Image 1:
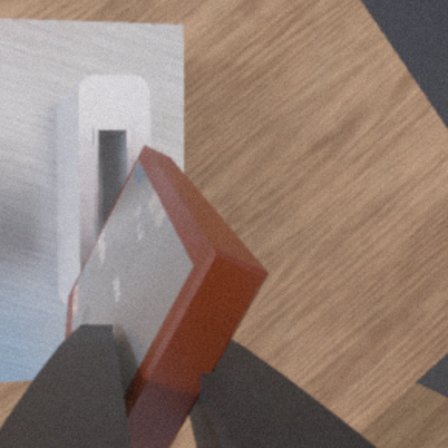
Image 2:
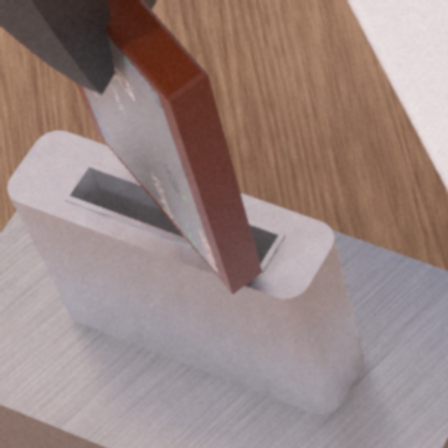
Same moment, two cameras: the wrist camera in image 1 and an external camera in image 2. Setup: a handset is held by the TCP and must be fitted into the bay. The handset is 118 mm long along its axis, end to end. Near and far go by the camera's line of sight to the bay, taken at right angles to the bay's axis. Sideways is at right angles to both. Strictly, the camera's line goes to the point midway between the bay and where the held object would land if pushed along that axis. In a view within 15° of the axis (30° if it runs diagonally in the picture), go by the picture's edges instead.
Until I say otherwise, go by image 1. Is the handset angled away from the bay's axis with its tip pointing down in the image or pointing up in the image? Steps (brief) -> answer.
Tip at (117, 227)
50 mm back along its center line: (127, 277)
If it were straight, that would be at (159, 243)
The difference has a component of 33.8 px down in the image
At about 3.73 px/mm, that's 33.8 / 3.73 = 9.1 mm
Its back end leans asin(9.1 / 50) = 10° that way, so its tip points up in the image
Final answer: up

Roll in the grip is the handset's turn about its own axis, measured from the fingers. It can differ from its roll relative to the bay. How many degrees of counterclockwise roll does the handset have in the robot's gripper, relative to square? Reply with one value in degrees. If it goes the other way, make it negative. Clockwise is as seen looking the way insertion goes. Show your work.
Across its tip, its midline runs from (107, 222) to (128, 232)
Square in the fingers, that would run from (105, 227) to (129, 227)
So it's rolled about 25° clockwise
Final answer: -25

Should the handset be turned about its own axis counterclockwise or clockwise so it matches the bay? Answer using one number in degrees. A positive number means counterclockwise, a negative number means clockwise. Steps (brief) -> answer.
Across its tip, its midline runs from (107, 222) to (128, 232)
Matched to the bay, that would run from (105, 227) to (129, 227)
So it's rolled about 25° clockwise
Final answer: 25

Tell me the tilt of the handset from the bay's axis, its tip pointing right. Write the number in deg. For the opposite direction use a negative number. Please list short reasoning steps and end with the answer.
Tip at (117, 227)
50 mm back along its center line: (127, 277)
If it were straight, that would be at (159, 243)
The difference has a component of 30.5 px left
At about 3.63 px/mm, that's 30.5 / 3.63 = 8.4 mm
Its back end leans asin(8.4 / 50) = 10° that way, so its tip points right
Final answer: 10

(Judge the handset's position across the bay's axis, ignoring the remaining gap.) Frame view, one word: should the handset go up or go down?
up

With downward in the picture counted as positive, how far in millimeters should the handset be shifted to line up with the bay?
-3.9 mm

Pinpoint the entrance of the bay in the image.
(113, 215)

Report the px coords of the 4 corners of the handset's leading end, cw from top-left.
(145, 147), (166, 157), (92, 304), (71, 294)

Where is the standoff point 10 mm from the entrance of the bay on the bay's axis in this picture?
(119, 216)

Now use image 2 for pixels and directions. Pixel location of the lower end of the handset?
(179, 203)

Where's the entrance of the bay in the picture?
(172, 215)

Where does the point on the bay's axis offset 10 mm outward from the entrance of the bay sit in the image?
(164, 193)

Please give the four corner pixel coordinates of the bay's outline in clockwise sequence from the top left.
(89, 166), (278, 234), (260, 265), (69, 195)

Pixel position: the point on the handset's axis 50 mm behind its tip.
(151, 124)

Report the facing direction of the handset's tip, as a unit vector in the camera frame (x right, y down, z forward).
[-0.01, 0.31, 0.95]

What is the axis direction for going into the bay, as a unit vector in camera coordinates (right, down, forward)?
[0.08, 0.51, 0.85]

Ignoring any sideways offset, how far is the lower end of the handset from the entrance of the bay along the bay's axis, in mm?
7.2 mm

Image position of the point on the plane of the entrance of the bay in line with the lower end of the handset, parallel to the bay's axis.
(185, 219)

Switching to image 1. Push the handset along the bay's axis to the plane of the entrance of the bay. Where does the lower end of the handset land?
(113, 226)
